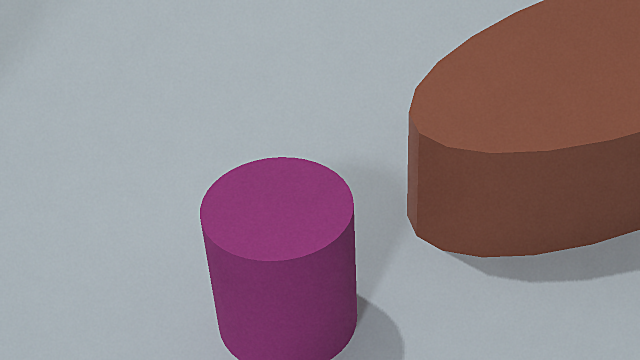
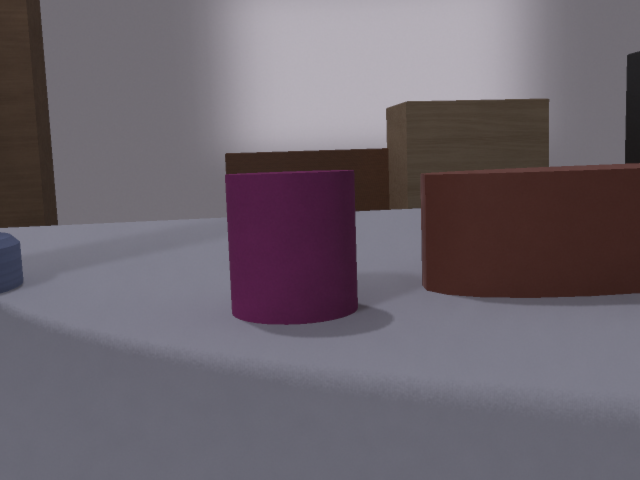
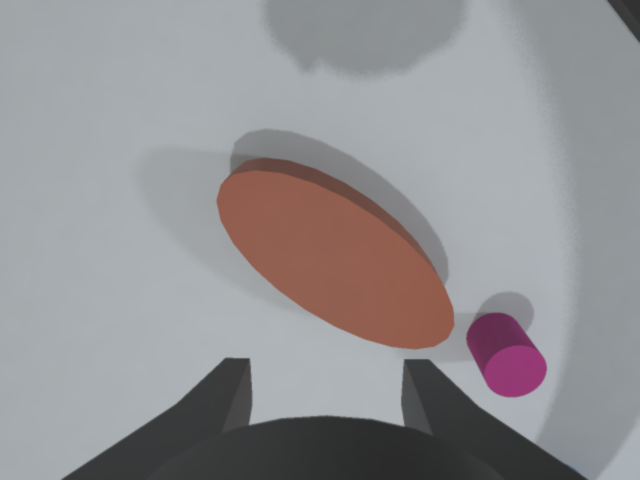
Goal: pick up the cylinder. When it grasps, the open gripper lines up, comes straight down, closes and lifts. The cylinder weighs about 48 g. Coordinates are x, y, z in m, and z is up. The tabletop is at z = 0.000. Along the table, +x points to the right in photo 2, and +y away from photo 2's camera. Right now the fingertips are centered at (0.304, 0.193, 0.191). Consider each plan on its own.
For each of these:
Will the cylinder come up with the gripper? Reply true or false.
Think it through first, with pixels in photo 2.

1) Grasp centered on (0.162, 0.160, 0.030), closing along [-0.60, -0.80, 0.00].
Open fingertips: (286, 217) and (366, 206)
Their height above the table: 0.030 m
Way in: a finger hits the cylinder at (282, 175).
Answer: false

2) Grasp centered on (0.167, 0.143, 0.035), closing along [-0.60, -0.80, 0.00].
Open fingertips: (301, 205) and (385, 195)
Their height above the table: 0.035 m
Way in: clear.
The fingers overlap it by 0.008 m from their tips.
They meet a corner or a slope.
That's too steep for friction to hold.
Answer: false
